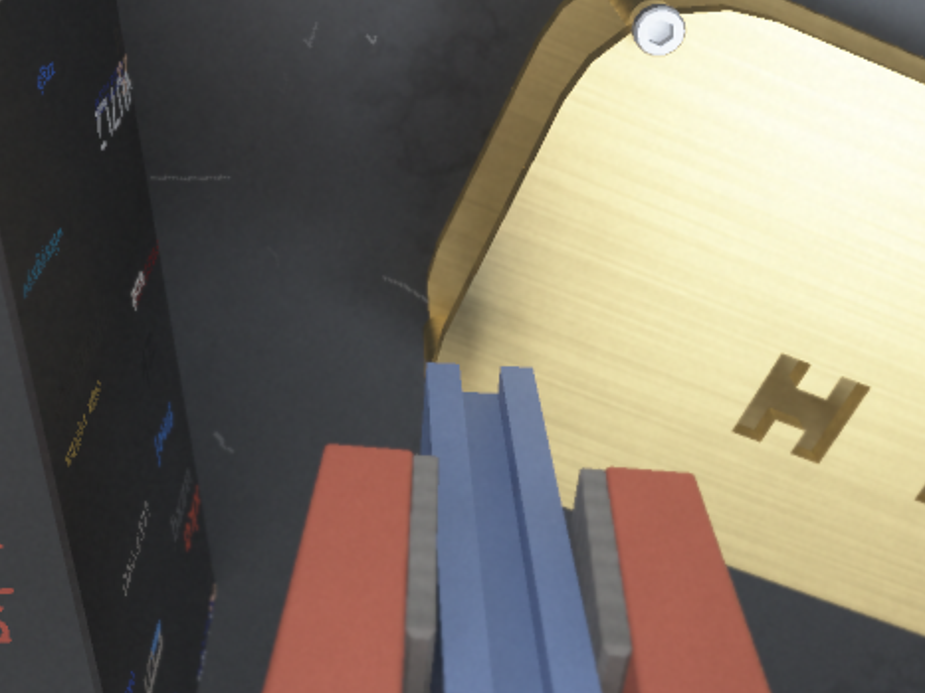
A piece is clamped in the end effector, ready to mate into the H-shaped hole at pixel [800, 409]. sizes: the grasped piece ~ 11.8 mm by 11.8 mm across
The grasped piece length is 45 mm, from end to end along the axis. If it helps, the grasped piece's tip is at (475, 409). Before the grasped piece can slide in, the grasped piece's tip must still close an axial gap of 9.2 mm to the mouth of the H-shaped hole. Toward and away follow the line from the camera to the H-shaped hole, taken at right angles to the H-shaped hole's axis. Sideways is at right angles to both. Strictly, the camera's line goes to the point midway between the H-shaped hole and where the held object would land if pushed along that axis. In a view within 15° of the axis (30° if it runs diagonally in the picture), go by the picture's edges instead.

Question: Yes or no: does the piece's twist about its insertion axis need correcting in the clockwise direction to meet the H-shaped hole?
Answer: Yes
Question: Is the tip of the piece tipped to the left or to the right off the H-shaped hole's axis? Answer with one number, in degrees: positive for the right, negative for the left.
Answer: 0
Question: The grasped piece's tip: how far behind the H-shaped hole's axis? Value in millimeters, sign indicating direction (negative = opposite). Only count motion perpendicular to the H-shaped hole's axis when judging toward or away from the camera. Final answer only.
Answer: -20
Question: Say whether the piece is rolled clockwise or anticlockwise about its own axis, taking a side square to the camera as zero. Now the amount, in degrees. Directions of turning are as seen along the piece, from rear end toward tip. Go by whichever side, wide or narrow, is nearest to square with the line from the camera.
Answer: Clockwise, 10°
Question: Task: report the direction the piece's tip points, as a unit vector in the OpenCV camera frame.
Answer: [0.02, -0.36, 0.93]
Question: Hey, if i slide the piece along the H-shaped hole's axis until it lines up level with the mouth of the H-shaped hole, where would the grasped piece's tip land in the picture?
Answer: (470, 364)
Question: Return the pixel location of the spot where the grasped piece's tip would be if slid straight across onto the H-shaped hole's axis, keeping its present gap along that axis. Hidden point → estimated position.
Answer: (827, 457)
